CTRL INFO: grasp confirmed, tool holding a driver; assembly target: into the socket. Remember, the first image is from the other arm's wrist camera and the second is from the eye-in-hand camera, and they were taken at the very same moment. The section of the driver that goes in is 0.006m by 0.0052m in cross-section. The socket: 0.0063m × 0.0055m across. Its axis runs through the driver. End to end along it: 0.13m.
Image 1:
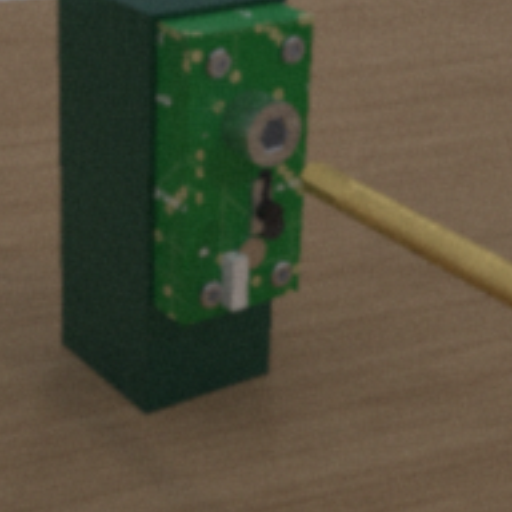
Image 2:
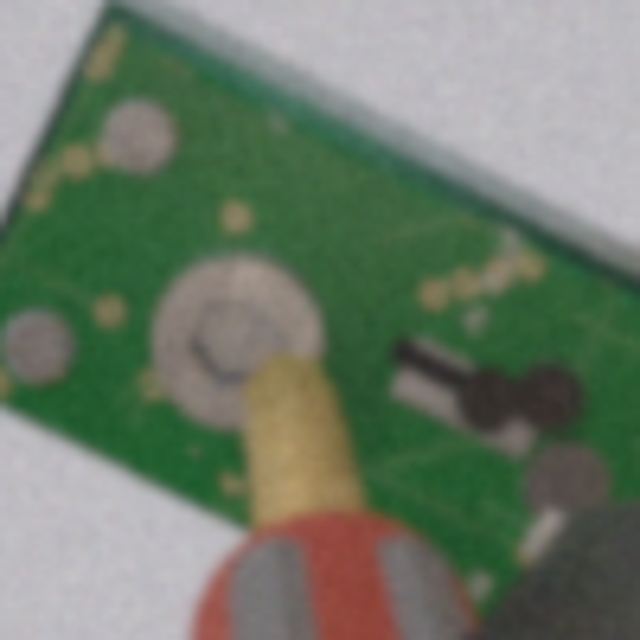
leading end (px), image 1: (311, 175)
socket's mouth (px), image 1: (274, 134)
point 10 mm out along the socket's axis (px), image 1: (310, 152)
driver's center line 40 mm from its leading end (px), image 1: (481, 268)
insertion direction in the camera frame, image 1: [-0.56, -0.31, 0.77]
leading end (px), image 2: (288, 391)
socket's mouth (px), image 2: (236, 345)
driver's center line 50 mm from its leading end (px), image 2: (310, 521)
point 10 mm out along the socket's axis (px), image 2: (232, 363)
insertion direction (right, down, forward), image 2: [-0.01, -0.28, 0.96]
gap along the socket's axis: 10.5 mm
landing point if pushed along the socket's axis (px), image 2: (291, 370)
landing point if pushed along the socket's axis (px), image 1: (274, 156)
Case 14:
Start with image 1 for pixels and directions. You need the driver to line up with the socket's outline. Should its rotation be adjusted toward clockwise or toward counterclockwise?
It should be adjusted toward counterclockwise.
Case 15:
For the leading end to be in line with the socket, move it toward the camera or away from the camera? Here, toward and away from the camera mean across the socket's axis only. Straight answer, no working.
toward
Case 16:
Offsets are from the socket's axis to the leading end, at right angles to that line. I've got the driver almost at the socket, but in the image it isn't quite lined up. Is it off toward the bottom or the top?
bottom
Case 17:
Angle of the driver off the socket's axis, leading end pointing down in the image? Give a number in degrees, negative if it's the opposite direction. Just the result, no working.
-1
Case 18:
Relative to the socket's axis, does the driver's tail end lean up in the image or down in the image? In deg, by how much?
down, 1 degree
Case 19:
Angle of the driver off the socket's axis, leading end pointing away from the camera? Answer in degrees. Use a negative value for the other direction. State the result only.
-2
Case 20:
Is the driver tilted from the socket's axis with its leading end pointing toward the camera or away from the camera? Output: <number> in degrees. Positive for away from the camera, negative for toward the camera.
-2
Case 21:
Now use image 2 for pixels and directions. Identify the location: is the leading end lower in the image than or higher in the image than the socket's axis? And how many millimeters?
lower, 1.8 mm
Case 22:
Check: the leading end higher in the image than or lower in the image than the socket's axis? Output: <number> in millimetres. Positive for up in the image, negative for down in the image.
-1.8
